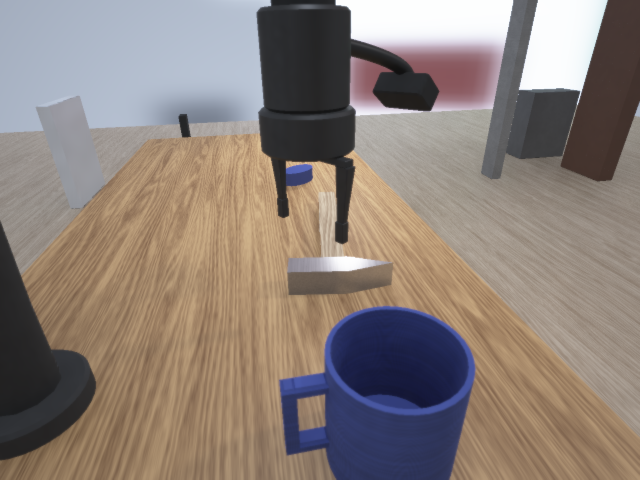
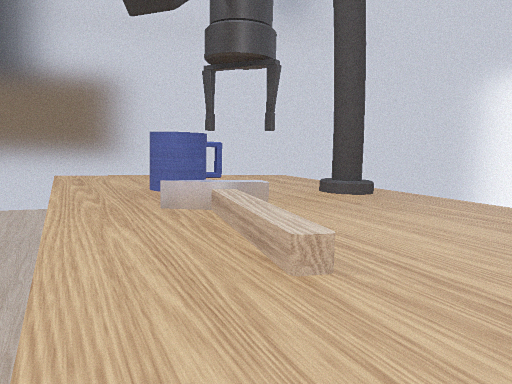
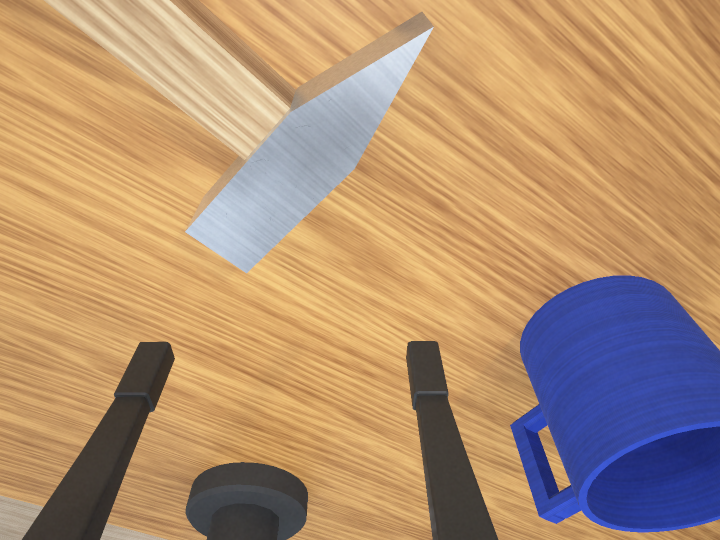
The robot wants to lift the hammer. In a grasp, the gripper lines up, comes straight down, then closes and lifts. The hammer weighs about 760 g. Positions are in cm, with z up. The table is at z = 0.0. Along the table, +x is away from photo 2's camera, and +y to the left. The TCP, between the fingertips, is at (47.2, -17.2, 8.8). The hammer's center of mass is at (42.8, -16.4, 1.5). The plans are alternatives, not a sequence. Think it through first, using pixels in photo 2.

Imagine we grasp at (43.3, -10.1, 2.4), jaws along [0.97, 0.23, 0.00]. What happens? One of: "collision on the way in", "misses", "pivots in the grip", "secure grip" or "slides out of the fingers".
Open fingertips: (170, 182) and (172, 189)
Their height above the table: 2.4 cm
Way in: clear.
The fingers overlap it by 0.6 cm from their tips.
Width at the pads: 0.8 cm
Once gripped, the pads press on it about 15° from head-on.
Weight: about 760 g
Center of mass: (227, 196), 6.1 cm horizontally from the middle of where it's gripped
That's more twist than the pads can resist.
Answer: pivots in the grip

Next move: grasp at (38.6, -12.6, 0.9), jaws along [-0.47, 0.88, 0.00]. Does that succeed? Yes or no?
Open fingertips: (149, 207) and (220, 204)
Their height above the table: 0.9 cm
Way in: a finger hits the hammer at (222, 191).
Answer: No

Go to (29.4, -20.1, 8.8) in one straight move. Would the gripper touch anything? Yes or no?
Path of the gripper's tip: (238, 130) to (266, 121)
Height above the table: 8.8 cm to 8.8 cm
Nothing is in the way.
Answer: No
